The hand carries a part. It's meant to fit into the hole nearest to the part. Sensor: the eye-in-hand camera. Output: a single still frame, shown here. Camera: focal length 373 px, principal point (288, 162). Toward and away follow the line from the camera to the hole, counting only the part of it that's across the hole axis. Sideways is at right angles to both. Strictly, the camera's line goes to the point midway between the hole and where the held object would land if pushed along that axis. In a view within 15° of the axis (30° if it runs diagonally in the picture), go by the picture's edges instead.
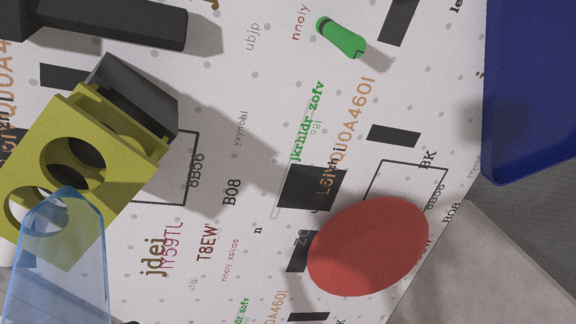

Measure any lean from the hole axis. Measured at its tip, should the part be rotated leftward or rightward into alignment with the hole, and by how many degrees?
Rightward, 19°
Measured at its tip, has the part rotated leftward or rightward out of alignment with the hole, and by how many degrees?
Leftward, 19°
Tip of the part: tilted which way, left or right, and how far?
19° to the left
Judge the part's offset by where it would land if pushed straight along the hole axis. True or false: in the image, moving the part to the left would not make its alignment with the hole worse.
True
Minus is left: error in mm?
5.4 mm
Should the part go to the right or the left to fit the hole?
It should go to the left.
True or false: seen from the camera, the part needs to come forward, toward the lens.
True
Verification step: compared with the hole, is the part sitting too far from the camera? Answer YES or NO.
YES
